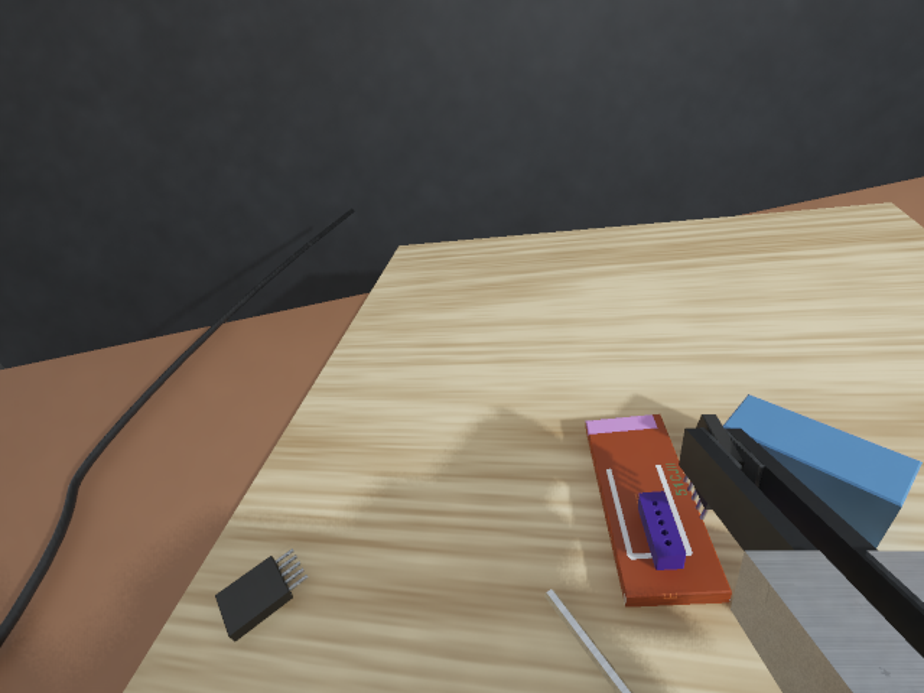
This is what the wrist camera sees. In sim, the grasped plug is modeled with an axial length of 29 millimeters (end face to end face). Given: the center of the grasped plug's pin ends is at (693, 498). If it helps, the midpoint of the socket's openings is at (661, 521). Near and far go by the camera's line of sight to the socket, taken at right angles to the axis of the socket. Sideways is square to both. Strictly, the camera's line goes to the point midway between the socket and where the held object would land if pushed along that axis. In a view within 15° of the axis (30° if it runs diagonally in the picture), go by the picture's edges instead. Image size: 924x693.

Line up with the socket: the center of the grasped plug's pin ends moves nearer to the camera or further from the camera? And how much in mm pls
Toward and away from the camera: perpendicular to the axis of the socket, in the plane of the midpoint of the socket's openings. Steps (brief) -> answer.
Tip at (693, 498), socket at (661, 521)
Gap along the axis ≈ 1.3 mm
Pushed straight in, it lands at (692, 501)
Its miss has a component of 28.1 px further from the camera
Scale that way ≈ 2.63 px/mm
Offset = 28.1 / 2.63 = 10.7 mm
So: 10.7 mm nearer

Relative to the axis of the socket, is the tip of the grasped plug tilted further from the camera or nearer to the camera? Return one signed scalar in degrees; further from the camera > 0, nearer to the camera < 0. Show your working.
Tip at (693, 498)
20 mm back along its center line: (712, 457)
If it were straight, that would be at (700, 458)
The difference has a component of 4.3 px further from the camera
At about 2.57 px/mm, that's 4.3 / 2.57 = 1.7 mm
Its top leans asin(1.7 / 20) = 5° that way, so its tip points nearer to the camera
So: -5

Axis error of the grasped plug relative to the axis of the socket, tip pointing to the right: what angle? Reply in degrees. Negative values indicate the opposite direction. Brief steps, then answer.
Tip at (693, 498)
20 mm back along its center line: (712, 457)
If it were straight, that would be at (700, 458)
The difference has a component of 12.2 px to the right
At about 3.81 px/mm, that's 12.2 / 3.81 = 3.2 mm
Its top leans asin(3.2 / 20) = 9° that way, so its tip points to the left
So: -9
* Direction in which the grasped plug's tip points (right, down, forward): [0.00, 0.80, 0.60]
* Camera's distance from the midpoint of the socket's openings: 17.4 cm
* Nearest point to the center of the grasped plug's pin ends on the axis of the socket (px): (661, 519)
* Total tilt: 10°
